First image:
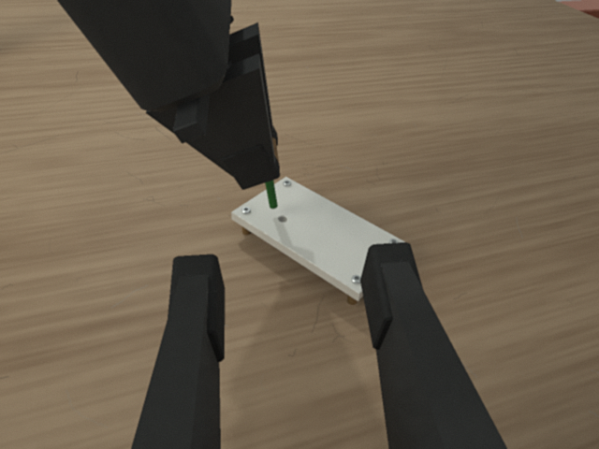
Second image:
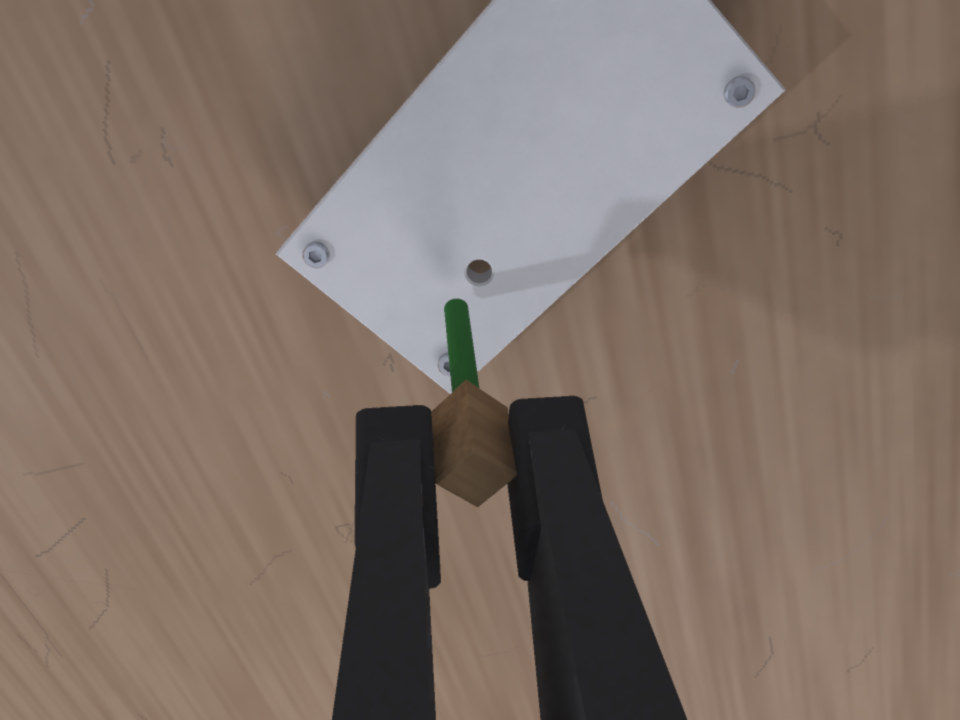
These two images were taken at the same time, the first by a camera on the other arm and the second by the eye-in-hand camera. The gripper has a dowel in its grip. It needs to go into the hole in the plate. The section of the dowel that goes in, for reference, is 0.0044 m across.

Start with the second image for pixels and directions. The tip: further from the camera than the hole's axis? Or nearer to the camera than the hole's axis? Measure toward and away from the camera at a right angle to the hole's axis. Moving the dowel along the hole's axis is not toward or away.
further

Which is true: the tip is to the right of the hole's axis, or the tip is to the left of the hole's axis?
left

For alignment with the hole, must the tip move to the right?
yes

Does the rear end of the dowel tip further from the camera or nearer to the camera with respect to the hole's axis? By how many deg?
further, 8°

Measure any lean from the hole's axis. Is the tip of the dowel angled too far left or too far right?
Too far left

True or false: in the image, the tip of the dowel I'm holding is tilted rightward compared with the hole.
False
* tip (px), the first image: (273, 205)
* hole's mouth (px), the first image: (283, 218)
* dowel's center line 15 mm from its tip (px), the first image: (269, 185)
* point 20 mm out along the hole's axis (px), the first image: (284, 188)
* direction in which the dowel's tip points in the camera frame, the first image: [0.08, 0.65, 0.75]
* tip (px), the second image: (456, 308)
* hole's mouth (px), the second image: (479, 272)
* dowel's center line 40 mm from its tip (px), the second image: (474, 464)
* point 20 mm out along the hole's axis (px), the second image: (475, 319)
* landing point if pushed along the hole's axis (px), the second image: (457, 296)
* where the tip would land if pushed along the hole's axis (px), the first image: (273, 213)
